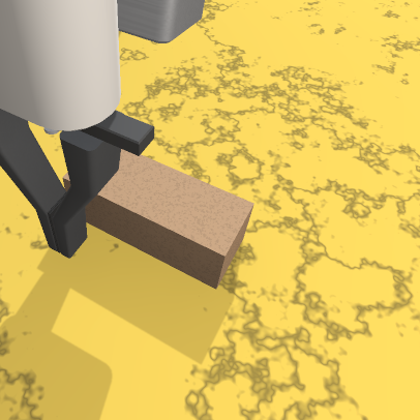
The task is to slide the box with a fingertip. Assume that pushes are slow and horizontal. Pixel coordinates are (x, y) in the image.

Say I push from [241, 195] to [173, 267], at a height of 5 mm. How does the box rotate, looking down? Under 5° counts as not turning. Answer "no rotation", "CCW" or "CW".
CW
